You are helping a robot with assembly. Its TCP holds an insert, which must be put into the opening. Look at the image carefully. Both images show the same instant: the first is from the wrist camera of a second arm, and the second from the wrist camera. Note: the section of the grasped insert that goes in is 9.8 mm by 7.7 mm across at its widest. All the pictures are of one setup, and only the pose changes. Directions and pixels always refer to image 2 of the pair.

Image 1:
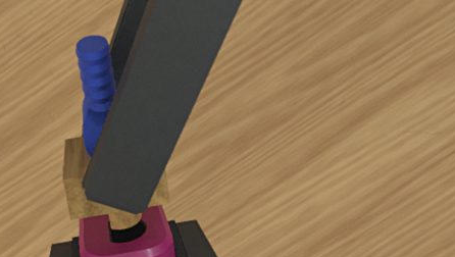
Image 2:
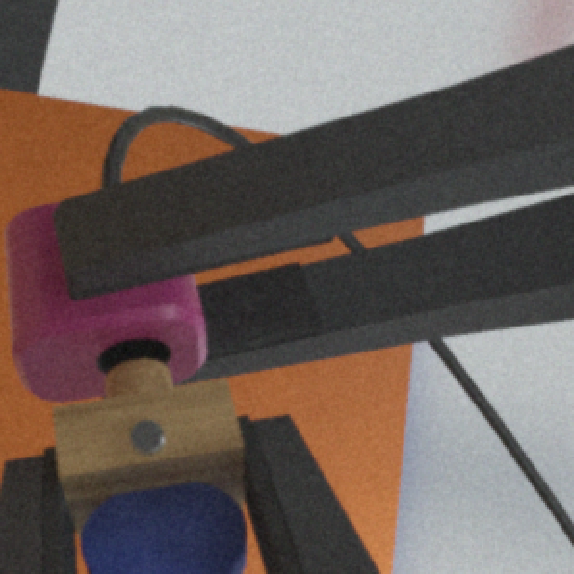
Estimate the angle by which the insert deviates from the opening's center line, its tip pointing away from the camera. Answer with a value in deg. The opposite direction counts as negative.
0
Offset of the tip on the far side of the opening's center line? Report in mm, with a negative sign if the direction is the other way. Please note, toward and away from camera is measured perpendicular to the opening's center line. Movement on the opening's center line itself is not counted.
0.0
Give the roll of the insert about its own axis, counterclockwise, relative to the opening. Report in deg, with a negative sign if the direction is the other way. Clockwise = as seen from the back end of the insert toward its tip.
0
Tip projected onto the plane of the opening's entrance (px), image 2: [134, 358]

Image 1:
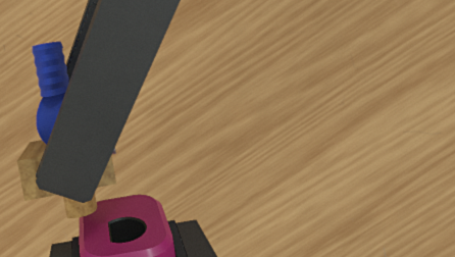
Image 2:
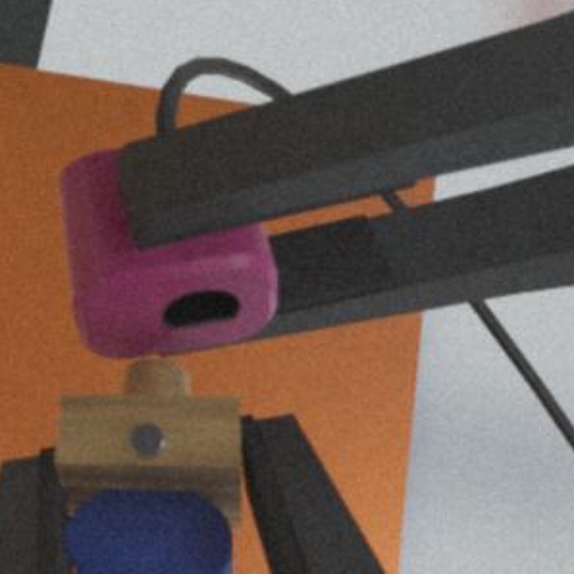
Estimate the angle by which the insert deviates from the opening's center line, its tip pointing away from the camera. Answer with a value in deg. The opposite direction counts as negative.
0
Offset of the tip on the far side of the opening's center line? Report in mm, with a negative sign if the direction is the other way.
+10.1
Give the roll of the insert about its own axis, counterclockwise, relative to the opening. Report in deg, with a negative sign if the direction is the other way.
0
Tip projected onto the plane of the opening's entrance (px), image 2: [153, 357]
